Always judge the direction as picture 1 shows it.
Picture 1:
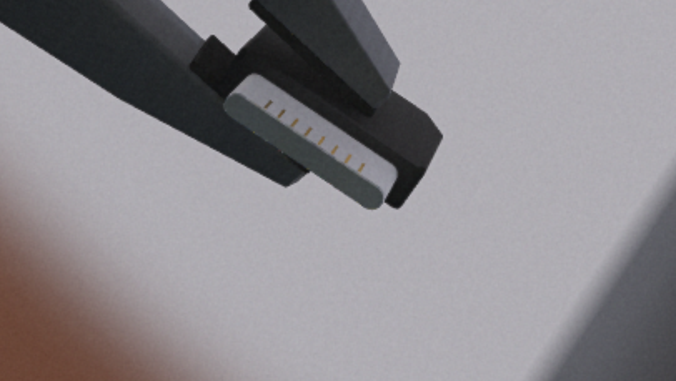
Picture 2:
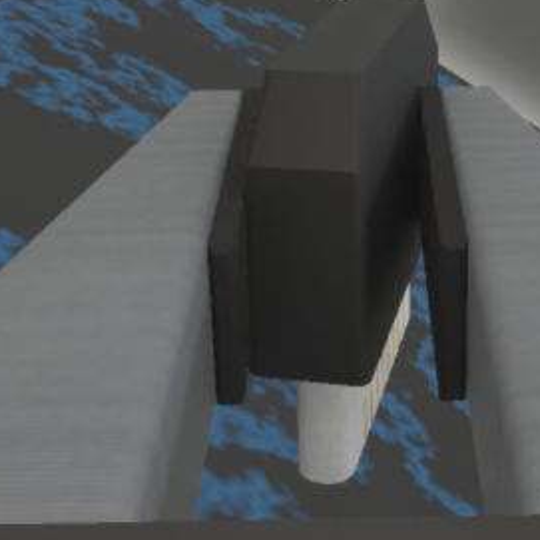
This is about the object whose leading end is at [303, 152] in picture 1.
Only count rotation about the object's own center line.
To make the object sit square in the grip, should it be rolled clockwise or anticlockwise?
clockwise

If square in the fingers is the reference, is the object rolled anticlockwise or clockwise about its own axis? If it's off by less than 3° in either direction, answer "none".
anticlockwise
